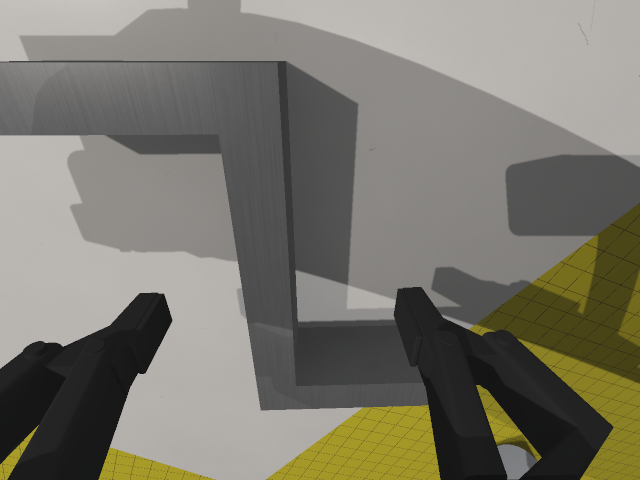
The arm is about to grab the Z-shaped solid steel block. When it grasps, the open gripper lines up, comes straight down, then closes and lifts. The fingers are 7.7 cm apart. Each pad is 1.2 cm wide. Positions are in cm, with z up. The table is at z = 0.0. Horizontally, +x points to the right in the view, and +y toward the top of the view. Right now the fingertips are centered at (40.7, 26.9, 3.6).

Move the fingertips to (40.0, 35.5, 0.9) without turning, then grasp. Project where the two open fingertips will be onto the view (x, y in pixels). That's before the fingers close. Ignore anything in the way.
(107, 1) and (384, 2)

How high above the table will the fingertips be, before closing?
0.9 cm

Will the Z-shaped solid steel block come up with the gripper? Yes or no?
No

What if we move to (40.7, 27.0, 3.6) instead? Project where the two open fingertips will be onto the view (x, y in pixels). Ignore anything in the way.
(168, 304) and (395, 299)

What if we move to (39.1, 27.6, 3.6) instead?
(116, 290) and (352, 285)

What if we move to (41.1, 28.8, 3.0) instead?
(177, 247) and (411, 243)

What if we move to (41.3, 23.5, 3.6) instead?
(207, 371) and (402, 366)
